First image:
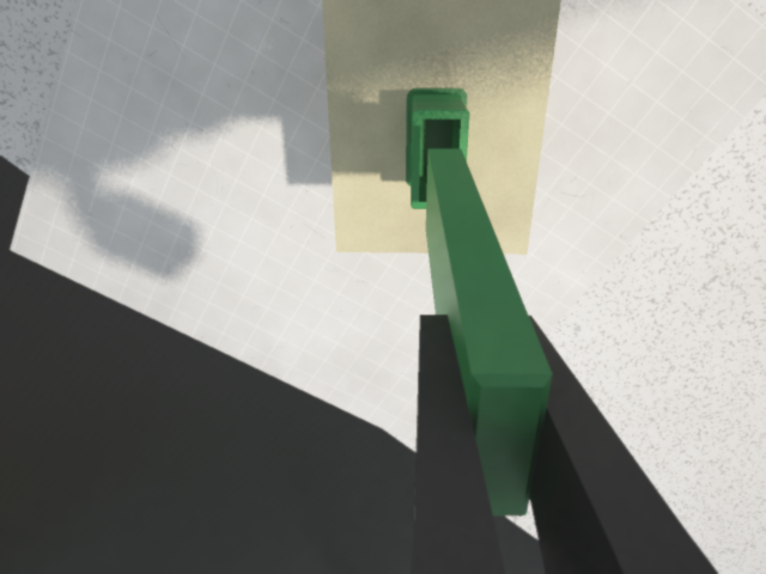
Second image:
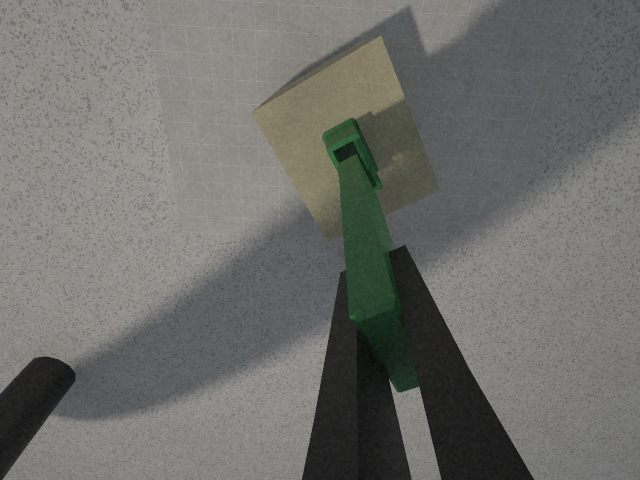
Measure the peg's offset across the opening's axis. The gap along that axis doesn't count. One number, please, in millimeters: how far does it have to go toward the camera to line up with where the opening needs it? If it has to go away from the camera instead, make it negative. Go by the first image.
+2 mm
